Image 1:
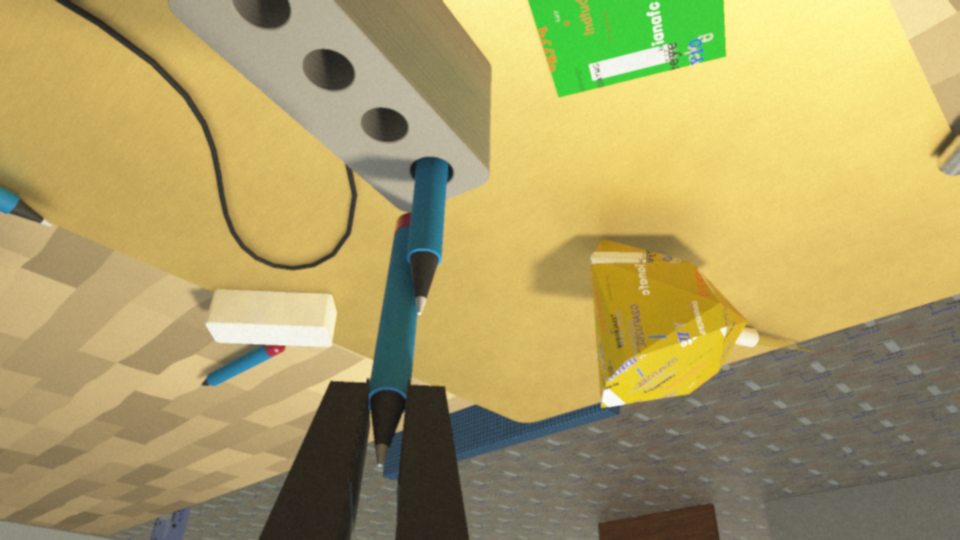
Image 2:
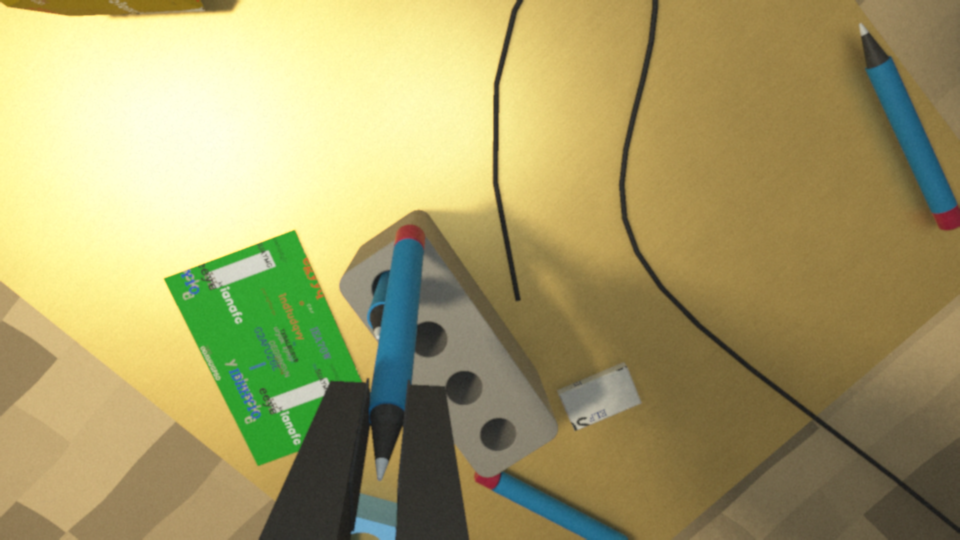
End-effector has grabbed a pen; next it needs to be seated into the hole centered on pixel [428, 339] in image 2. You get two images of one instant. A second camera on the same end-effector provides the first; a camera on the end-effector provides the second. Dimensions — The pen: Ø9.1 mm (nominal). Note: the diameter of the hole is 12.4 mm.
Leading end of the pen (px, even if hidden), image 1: [411, 223]
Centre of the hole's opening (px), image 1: [384, 126]
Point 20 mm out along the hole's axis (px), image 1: [375, 183]
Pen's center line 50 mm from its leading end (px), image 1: [397, 330]
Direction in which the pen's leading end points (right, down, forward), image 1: [-0.02, -0.57, 0.82]
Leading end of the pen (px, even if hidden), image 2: [410, 235]
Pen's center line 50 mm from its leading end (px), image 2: [396, 343]
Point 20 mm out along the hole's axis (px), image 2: [427, 362]
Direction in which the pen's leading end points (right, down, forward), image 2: [-0.02, -0.57, 0.82]
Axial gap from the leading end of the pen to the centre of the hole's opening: 4.6 mm
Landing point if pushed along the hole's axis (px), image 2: [411, 232]
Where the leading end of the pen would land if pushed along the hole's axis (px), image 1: [412, 212]
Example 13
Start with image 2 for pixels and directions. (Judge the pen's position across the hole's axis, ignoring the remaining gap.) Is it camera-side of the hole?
Yes.
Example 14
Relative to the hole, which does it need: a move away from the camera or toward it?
away
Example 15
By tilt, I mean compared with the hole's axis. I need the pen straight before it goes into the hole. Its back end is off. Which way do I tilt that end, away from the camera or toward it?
Toward the camera.
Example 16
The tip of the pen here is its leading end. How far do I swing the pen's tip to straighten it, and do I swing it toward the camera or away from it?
21°, away from the camera
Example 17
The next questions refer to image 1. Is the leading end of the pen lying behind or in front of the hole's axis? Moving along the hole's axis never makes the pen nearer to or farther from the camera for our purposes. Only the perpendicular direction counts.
Behind
